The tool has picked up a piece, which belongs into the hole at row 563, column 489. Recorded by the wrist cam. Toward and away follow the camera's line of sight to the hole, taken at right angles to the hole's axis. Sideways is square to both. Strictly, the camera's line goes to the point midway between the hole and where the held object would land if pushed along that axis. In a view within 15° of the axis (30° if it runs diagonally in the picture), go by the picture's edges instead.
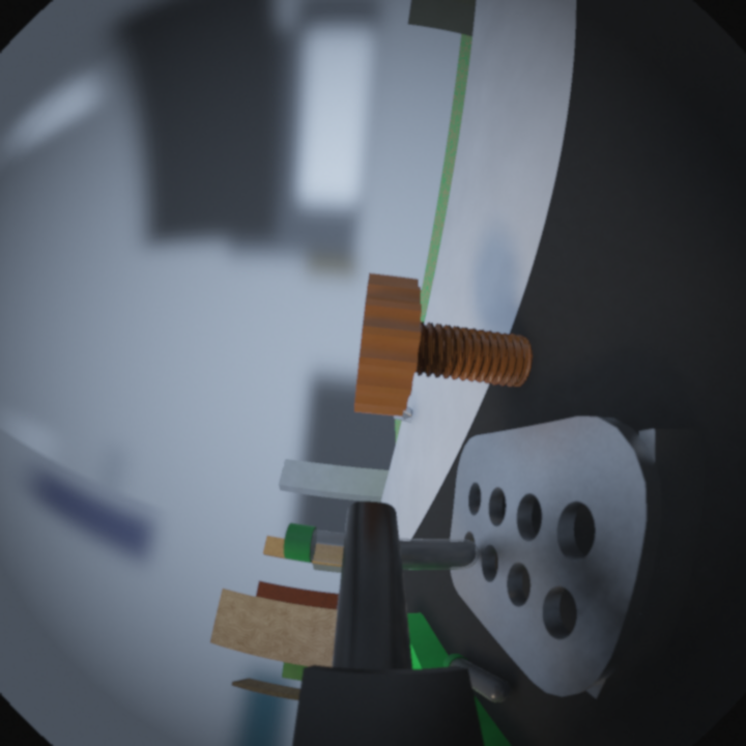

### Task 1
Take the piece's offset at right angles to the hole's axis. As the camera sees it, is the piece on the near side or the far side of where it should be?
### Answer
the far side

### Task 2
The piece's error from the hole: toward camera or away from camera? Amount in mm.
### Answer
Away from camera, 7.0 mm.

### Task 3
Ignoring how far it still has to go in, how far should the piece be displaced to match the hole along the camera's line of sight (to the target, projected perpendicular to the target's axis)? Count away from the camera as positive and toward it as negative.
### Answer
-7.0 mm

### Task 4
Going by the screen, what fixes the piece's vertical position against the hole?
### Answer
Bring it lower

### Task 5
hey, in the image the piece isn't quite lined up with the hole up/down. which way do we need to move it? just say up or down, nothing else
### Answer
down

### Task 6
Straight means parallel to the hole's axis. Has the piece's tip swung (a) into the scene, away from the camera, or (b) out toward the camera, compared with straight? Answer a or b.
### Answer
b
